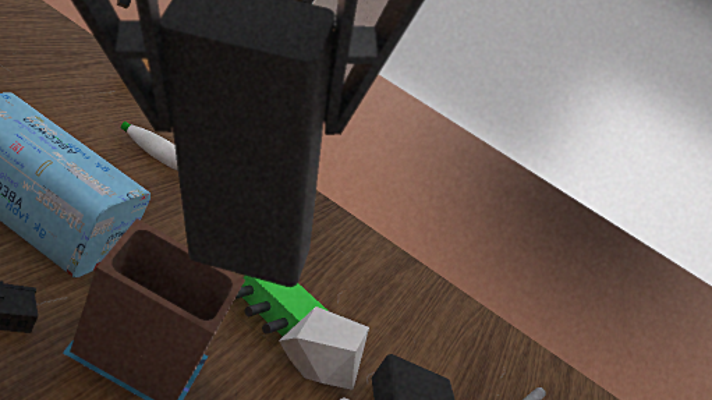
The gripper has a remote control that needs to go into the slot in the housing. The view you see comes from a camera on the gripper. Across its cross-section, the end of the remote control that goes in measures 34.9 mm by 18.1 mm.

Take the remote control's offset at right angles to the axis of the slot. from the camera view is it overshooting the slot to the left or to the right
to the right
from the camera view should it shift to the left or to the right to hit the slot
to the left
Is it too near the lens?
Yes
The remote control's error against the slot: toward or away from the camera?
Toward
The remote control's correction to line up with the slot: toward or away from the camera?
Away
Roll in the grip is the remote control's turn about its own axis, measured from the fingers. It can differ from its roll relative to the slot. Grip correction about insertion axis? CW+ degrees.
-18°
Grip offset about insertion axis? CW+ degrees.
+18°
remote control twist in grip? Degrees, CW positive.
+18°
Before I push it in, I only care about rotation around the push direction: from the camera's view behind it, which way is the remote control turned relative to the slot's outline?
Counterclockwise
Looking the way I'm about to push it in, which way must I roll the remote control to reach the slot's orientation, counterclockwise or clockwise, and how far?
Clockwise, 6°.
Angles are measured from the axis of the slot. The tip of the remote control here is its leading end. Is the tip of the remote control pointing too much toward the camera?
No
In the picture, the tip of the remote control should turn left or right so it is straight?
left
